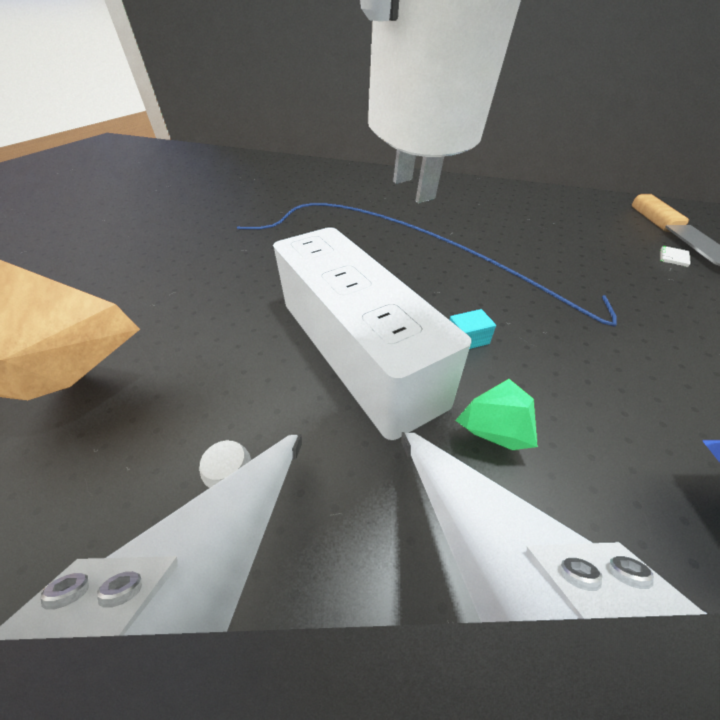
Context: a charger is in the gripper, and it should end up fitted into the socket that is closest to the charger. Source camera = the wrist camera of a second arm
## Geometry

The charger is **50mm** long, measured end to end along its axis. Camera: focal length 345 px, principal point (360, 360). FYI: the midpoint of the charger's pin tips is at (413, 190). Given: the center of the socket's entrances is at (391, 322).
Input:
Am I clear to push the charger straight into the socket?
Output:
No. Tilt the charger's upper end 4° left and 8° away from the camera, pivoting on its tip. Shift the charger 4.5 mm left and 10.3 mm away from the camera. Then push it straight in.
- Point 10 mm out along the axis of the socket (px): (392, 305)
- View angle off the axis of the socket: 51°
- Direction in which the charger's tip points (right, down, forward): [-0.03, 0.58, 0.81]
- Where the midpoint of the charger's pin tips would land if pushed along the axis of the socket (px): (400, 338)
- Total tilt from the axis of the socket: 9°
